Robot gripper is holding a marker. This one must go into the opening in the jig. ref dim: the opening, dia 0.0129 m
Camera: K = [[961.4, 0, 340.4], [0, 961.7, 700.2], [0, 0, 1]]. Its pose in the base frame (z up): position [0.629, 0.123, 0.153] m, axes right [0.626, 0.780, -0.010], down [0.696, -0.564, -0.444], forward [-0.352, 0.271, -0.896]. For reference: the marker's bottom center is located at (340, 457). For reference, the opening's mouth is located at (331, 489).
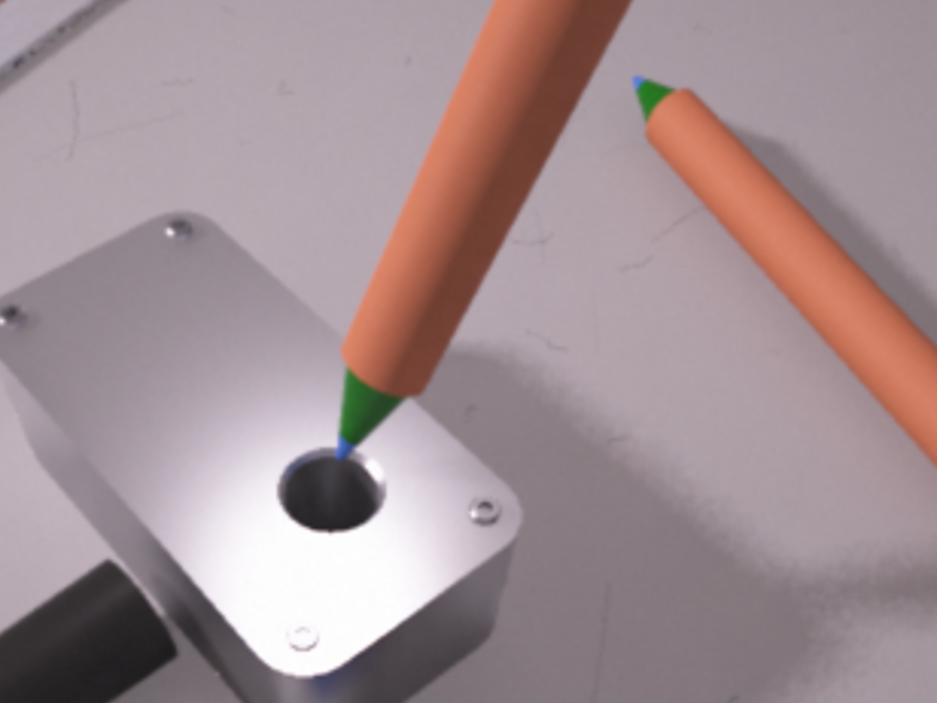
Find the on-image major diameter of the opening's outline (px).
97
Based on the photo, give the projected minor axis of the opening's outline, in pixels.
77
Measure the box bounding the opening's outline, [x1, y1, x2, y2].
[283, 451, 380, 529]
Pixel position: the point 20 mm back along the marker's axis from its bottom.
(404, 325)
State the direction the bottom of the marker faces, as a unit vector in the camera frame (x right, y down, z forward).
[-0.38, 0.59, 0.71]
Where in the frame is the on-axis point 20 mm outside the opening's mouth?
(328, 377)
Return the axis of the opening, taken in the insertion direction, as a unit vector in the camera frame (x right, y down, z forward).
[0.01, 0.44, 0.90]
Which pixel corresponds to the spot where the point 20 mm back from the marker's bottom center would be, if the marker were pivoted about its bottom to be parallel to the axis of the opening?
(338, 339)
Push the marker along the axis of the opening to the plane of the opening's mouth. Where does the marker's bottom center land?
(340, 470)
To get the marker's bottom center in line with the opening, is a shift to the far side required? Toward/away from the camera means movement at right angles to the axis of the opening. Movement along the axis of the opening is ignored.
no
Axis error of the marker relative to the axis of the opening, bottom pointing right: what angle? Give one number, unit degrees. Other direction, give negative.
-23
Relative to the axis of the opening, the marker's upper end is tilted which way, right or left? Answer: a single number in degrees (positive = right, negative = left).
+23
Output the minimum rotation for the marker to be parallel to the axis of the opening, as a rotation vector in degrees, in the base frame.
[26, -4, 0]
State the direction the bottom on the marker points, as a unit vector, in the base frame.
[-0.07, -0.44, -0.90]
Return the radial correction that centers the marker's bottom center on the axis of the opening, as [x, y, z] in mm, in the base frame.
[1.8, -2.9, 0.0]
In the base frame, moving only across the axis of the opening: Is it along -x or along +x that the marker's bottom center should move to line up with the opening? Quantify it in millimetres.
1.8 mm +x
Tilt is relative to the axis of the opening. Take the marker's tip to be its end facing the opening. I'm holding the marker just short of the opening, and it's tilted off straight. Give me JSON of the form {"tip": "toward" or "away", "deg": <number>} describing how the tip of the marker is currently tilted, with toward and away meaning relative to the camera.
{"tip": "toward", "deg": 13}
